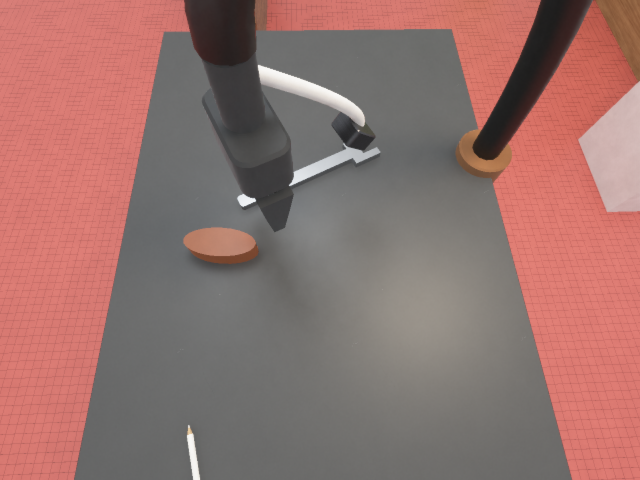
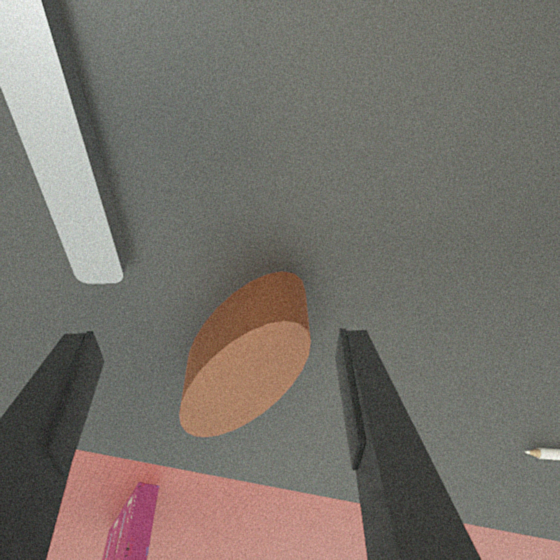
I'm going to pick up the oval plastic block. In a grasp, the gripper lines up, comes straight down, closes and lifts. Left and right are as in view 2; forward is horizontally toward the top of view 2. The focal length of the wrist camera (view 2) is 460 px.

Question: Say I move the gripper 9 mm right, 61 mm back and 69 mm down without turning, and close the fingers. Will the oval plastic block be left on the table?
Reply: No

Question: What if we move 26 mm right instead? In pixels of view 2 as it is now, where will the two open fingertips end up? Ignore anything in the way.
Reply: (184, 344) and (419, 341)

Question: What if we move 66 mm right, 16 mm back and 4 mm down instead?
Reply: (312, 363) and (524, 361)

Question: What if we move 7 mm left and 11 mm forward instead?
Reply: (65, 321) and (317, 318)

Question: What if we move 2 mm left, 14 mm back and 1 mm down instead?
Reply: (106, 371) and (328, 368)

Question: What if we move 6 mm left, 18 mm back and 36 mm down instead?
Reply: (119, 304) and (305, 302)

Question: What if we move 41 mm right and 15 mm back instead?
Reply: (236, 373) and (454, 370)

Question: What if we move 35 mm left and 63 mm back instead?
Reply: (51, 452) and (236, 448)
